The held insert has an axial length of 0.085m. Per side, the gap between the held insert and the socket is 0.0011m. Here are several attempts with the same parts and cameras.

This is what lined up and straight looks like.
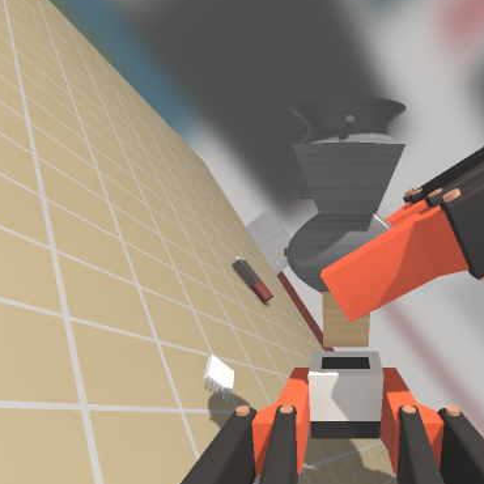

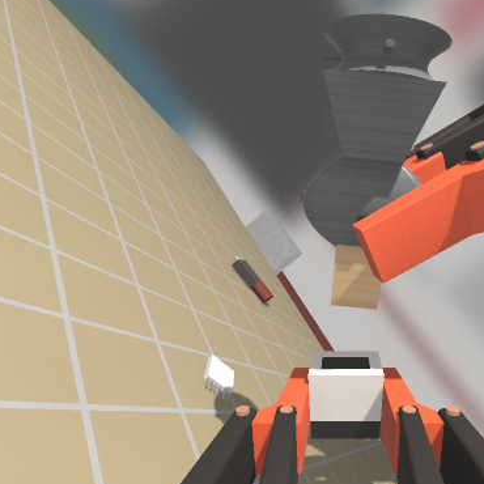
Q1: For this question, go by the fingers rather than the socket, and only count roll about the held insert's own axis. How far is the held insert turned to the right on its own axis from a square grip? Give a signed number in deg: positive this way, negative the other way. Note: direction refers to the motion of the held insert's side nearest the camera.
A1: -19

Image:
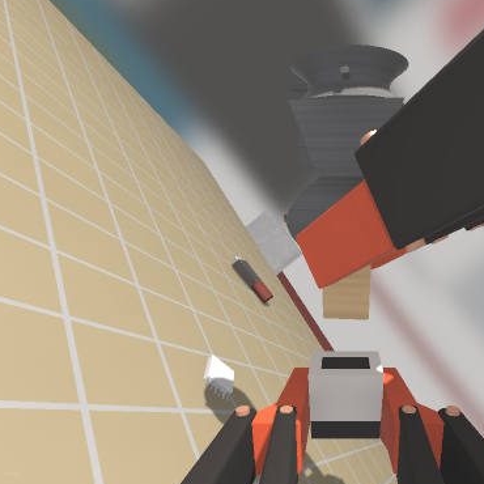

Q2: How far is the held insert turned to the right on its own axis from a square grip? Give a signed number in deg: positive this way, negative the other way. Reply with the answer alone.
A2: +32

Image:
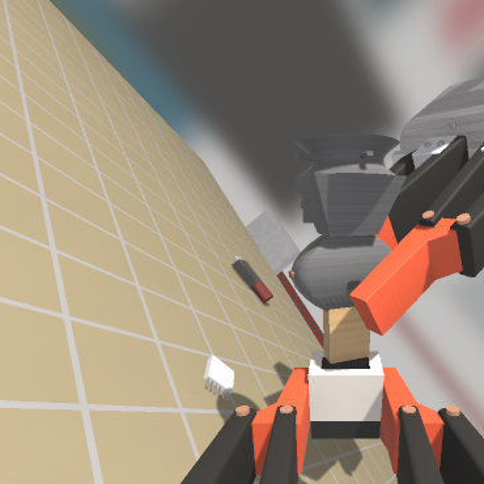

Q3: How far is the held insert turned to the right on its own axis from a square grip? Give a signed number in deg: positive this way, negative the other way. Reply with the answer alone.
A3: -18

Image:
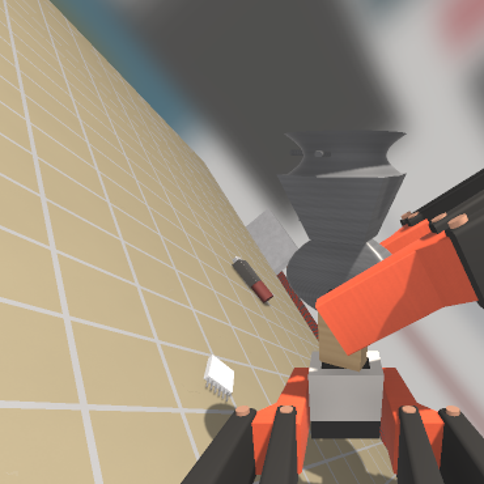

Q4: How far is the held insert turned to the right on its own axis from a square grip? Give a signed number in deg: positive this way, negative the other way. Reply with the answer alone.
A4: -24
